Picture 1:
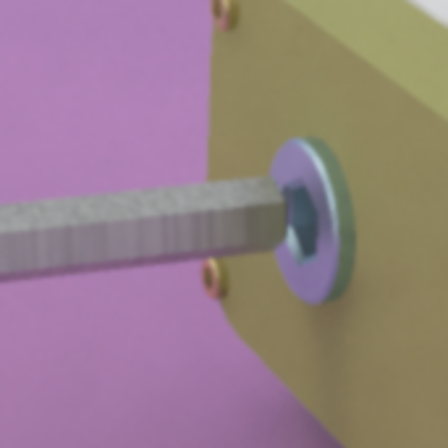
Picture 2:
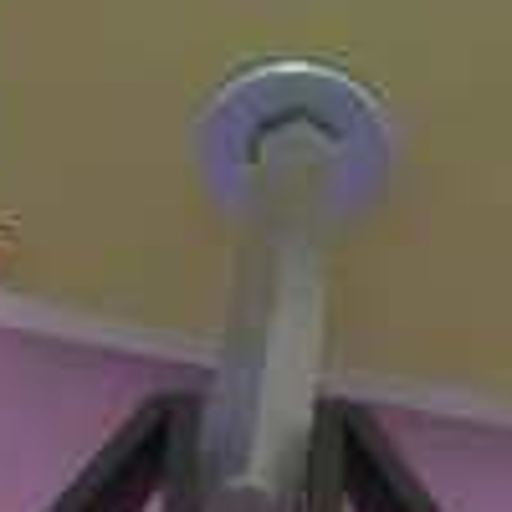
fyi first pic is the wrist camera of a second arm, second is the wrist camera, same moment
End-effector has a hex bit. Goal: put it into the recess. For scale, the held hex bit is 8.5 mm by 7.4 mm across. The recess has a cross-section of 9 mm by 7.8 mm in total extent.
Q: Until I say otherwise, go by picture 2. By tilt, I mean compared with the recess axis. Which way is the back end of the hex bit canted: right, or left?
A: It's canted left.

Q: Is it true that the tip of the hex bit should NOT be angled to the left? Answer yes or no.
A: no

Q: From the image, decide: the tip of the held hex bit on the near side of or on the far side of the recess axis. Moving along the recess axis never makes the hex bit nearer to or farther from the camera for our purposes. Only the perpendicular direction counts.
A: Near side

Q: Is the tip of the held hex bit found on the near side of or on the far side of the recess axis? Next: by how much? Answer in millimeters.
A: Near side, 1.5 mm

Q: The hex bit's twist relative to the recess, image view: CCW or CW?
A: CCW

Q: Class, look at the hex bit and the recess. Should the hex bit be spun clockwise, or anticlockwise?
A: clockwise
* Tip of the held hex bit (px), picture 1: (277, 213)
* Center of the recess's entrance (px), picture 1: (299, 222)
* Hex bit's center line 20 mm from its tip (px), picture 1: (104, 232)
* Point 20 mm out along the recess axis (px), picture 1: (131, 245)
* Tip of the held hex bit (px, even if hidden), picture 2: (299, 156)
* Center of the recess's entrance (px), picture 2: (294, 154)
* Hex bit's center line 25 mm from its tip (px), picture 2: (278, 307)
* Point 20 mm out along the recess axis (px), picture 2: (287, 272)
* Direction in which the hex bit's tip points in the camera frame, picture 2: [0.07, -0.55, 0.83]
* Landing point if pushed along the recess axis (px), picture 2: (300, 141)
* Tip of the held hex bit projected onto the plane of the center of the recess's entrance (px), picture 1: (301, 210)

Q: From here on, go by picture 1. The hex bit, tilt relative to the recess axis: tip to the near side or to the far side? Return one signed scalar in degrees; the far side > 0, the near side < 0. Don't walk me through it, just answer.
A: -2
